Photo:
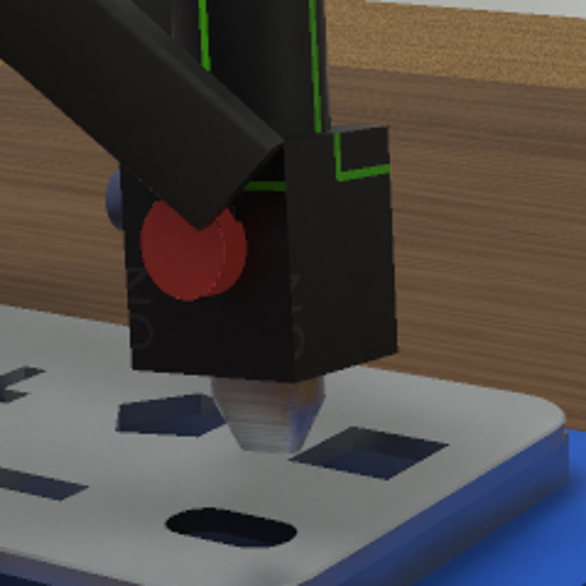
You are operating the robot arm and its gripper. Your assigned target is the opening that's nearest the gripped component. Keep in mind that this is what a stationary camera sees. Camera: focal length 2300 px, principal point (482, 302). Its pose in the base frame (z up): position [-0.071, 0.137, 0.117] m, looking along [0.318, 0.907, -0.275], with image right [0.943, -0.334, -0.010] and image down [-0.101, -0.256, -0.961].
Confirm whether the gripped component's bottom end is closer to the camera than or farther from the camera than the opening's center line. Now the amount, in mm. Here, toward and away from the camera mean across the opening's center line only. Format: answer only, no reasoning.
Farther, 3.1 mm
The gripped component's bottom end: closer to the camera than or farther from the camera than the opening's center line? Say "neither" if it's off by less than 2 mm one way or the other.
Farther
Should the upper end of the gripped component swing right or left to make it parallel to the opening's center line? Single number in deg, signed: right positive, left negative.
1
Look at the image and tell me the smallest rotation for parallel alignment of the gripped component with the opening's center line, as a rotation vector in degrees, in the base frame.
[8, -1, 0]
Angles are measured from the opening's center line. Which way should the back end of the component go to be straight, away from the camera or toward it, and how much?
Toward the camera, 8 degrees.
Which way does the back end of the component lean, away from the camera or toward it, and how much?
Away from the camera, 8 degrees.
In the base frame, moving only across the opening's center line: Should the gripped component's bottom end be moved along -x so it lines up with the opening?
Yes
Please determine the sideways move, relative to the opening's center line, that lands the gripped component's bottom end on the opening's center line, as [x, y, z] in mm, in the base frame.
[-5.8, -1.8, 0.0]
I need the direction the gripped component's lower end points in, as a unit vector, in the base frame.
[-0.02, -0.13, -0.99]
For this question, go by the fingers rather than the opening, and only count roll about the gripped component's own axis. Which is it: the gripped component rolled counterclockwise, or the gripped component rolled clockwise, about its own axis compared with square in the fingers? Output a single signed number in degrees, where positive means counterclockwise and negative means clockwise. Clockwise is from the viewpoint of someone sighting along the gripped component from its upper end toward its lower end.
-27
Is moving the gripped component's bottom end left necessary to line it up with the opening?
Yes
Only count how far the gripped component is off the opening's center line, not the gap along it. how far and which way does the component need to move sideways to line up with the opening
5.2 mm left
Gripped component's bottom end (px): (270, 449)
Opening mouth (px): (230, 527)
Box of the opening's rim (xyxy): [164, 507, 297, 548]
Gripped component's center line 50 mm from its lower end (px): (248, 38)
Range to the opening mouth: 28.3 cm
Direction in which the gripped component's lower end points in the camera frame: [0.04, 0.99, 0.15]
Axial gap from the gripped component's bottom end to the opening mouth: 8.8 mm
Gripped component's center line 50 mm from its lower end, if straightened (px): (255, 43)
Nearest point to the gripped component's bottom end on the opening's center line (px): (227, 459)
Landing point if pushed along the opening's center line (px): (273, 516)
